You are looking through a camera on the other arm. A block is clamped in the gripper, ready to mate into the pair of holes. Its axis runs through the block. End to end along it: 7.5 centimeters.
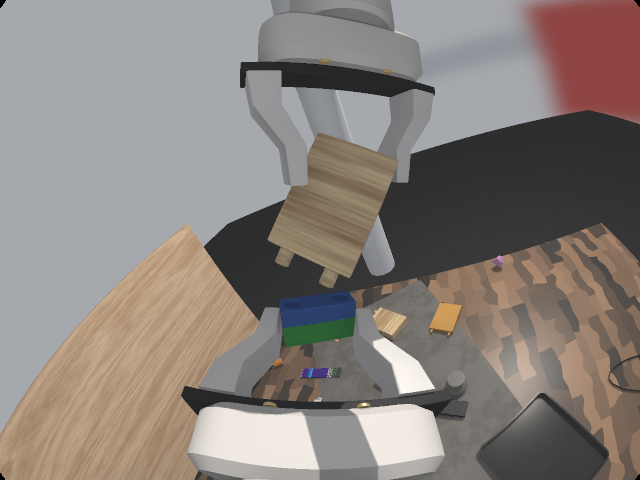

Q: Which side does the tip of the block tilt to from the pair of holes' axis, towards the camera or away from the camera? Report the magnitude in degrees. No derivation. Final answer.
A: 16° towards
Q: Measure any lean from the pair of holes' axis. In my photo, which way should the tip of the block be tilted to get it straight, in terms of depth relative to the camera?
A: Away from the camera
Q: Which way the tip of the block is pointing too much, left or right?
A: It points too much to the left.
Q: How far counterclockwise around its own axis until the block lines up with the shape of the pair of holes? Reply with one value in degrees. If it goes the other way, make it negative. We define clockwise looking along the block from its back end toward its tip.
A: 27
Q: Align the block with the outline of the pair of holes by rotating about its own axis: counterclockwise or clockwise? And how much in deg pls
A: 27° counterclockwise
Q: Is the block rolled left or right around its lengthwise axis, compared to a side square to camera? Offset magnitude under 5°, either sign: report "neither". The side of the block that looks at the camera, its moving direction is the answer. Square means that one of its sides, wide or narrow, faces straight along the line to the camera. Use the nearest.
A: Left
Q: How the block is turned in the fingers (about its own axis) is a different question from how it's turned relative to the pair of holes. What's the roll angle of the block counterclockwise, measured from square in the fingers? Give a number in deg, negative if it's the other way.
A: -29
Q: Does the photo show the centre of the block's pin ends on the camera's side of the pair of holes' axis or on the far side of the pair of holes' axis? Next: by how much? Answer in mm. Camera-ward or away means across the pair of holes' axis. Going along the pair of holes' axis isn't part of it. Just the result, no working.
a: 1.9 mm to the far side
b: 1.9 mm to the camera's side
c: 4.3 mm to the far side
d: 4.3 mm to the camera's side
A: c
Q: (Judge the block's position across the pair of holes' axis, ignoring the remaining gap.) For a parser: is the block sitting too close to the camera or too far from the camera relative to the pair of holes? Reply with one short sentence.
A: It is too far from the camera.
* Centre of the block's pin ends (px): (302, 274)
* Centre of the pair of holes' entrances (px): (316, 300)
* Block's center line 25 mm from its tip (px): (322, 231)
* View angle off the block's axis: 82°
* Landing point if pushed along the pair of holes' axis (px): (304, 297)
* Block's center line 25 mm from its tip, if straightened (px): (300, 229)
